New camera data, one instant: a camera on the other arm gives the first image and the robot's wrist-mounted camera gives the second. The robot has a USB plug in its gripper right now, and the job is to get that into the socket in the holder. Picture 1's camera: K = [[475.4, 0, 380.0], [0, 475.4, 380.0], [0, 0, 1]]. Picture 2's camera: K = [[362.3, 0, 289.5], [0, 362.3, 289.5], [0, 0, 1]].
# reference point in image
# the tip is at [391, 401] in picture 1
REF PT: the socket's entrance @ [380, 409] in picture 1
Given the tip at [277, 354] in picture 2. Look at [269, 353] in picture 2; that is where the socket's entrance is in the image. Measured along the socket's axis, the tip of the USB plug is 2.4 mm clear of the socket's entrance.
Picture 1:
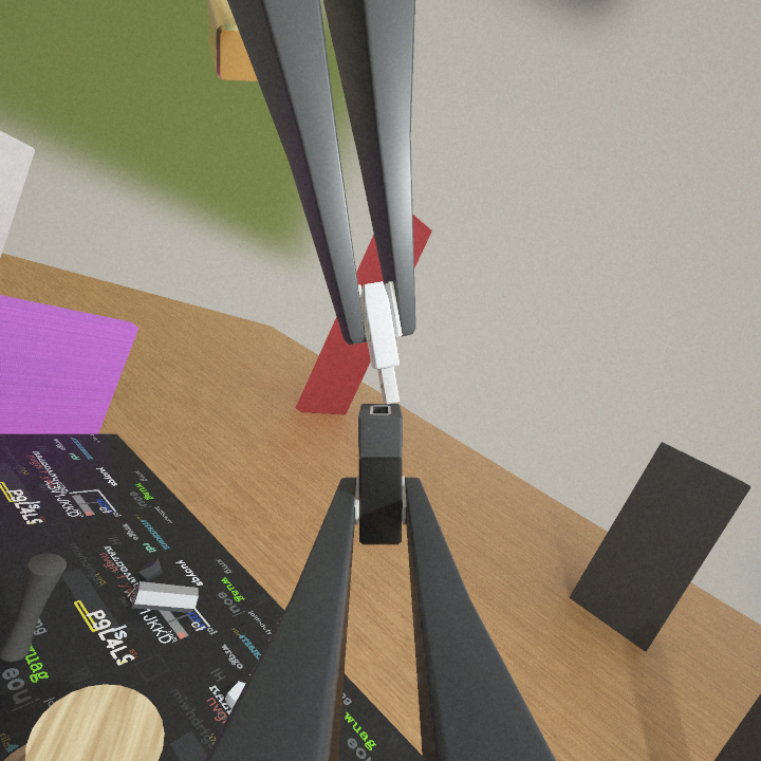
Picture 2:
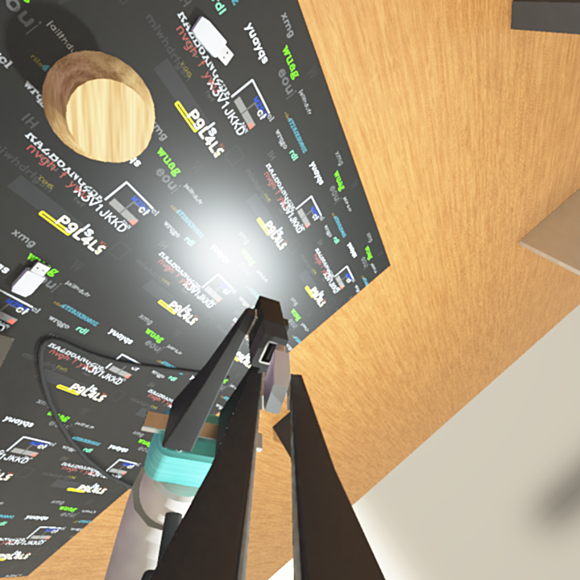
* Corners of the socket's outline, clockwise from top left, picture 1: [373, 406], [387, 406], [388, 414], [372, 414]
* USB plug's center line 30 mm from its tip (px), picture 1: [376, 314]
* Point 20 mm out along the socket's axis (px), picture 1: [380, 350]
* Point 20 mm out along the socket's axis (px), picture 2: [272, 378]
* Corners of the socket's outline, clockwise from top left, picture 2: [269, 342], [278, 344], [269, 363], [260, 361]
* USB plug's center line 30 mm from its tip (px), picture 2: [276, 386]
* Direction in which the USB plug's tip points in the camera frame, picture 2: [-0.02, -0.31, 0.95]
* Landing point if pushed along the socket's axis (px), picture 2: [277, 351]
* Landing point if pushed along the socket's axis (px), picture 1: [391, 408]
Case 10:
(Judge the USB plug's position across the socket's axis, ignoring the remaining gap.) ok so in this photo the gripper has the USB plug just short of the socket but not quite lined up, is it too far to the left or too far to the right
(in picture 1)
too far to the right
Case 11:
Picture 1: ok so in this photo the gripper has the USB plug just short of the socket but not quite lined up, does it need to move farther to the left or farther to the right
farther to the left
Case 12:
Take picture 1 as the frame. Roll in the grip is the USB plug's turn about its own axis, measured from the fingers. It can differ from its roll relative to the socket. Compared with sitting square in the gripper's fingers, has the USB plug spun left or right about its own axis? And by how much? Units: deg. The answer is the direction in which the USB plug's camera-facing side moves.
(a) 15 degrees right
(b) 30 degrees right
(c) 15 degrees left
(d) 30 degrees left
c
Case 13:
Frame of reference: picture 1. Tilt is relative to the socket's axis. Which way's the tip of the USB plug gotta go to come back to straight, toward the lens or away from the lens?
Away
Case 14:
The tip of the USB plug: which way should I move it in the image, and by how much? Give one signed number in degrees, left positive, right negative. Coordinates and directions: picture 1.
10°
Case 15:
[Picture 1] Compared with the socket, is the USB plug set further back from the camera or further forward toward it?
Further back
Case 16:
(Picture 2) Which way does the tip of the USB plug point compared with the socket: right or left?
Right
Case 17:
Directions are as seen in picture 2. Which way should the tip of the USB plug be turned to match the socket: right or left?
Left
